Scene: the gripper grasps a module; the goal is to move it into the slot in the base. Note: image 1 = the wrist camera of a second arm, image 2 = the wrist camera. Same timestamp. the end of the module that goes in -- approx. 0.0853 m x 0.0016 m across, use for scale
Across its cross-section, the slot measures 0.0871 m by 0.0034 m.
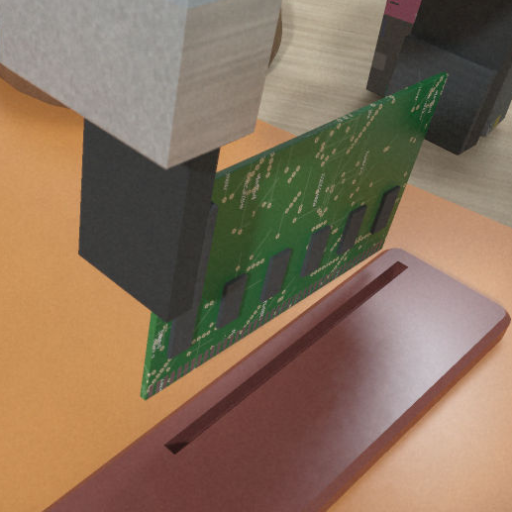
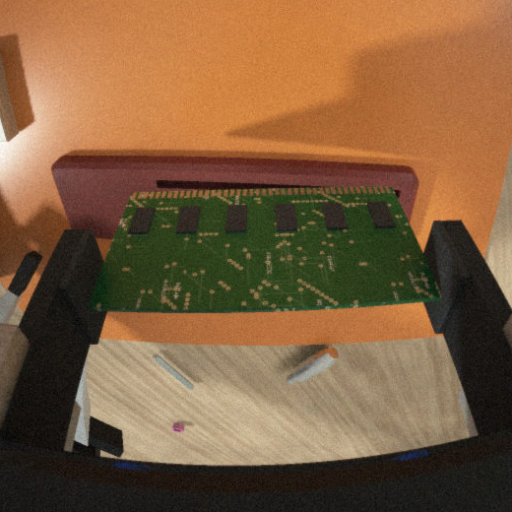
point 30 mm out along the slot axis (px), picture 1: (321, 251)
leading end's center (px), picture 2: (262, 190)
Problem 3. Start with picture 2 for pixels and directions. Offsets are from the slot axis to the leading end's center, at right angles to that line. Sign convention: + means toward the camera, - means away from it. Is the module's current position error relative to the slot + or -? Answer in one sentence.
The error is +.
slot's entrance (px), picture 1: (299, 346)
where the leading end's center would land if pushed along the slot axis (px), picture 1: (271, 342)
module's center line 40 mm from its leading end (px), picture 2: (264, 284)
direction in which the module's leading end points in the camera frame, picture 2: [-0.06, -0.60, 0.79]
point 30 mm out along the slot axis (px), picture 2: (268, 246)
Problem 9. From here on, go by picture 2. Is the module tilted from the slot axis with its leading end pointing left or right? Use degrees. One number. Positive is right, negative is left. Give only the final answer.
-7
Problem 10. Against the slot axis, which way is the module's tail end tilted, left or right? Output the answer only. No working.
right
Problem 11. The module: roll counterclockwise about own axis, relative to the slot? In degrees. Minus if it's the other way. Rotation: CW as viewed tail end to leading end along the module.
0
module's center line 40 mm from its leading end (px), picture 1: (319, 161)
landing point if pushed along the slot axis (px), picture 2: (265, 174)
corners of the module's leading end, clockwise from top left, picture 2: (138, 191), (385, 186), (385, 190), (138, 195)
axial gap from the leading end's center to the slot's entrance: 10 mm
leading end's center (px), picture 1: (276, 313)
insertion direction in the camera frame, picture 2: [0.05, -0.60, 0.80]
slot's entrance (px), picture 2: (276, 188)
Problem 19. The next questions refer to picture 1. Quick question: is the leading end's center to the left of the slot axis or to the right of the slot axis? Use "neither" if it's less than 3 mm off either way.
left
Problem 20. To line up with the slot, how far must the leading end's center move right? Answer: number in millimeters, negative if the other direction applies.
7
